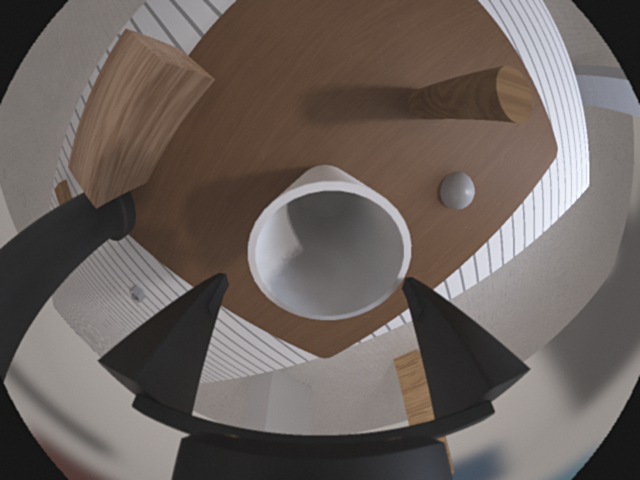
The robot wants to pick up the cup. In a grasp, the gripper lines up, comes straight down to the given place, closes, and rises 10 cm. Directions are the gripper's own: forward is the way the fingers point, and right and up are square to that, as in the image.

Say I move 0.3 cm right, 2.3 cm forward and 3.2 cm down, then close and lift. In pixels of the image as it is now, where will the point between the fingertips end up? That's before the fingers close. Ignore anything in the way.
[319, 298]

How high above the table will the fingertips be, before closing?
8.7 cm

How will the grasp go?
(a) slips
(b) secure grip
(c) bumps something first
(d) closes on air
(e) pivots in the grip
a
